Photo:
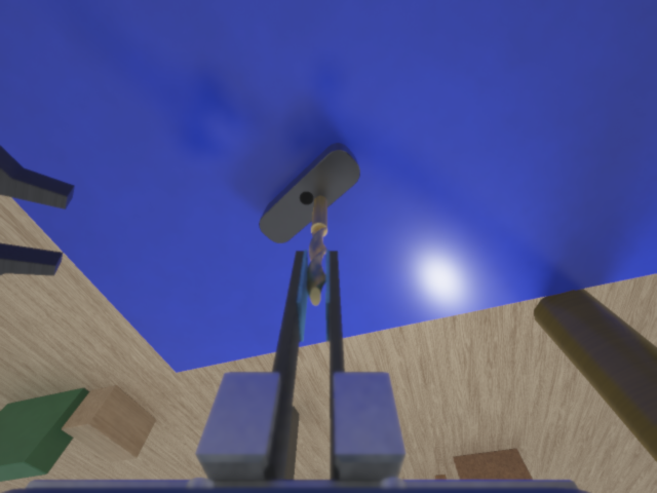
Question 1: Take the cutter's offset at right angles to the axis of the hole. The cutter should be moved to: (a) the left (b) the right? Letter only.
a

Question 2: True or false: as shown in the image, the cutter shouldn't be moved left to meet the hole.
False

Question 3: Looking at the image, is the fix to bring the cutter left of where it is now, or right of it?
The fix is to bring it left.
